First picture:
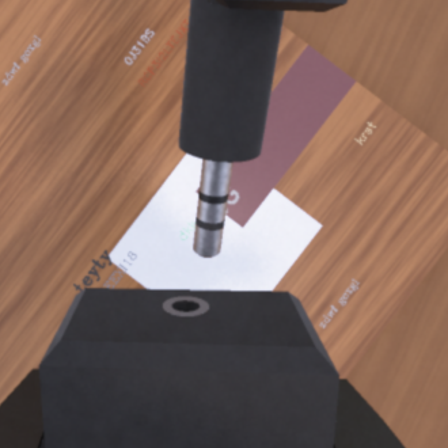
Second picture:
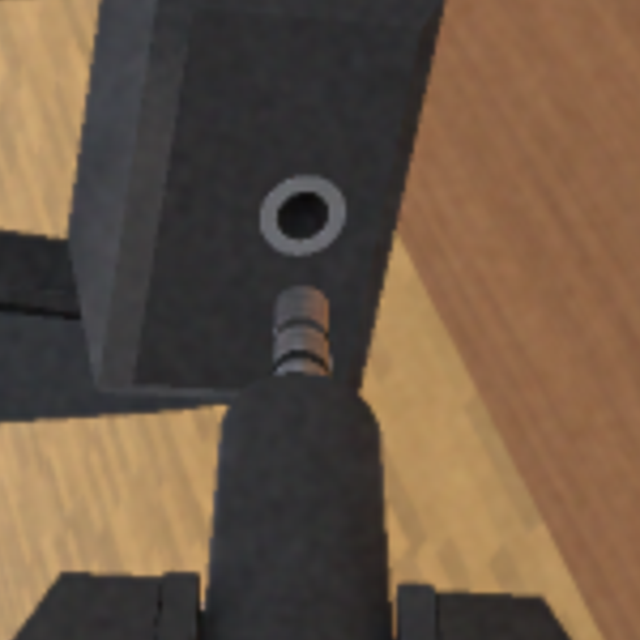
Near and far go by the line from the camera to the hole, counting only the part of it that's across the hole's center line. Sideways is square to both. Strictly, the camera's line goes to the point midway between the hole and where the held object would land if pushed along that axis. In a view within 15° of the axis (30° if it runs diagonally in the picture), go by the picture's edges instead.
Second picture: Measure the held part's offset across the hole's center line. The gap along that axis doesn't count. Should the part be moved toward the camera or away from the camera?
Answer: toward the camera
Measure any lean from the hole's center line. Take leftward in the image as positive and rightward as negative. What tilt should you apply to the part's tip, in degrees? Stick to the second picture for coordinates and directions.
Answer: 13.4°
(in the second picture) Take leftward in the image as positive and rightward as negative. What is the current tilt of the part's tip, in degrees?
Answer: -13.4°
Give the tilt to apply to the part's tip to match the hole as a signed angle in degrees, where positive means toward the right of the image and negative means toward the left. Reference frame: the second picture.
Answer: -13.4°
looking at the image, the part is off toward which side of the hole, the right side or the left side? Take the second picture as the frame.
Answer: the left side
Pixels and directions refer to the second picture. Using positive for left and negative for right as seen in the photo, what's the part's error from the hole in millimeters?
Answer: +3 mm
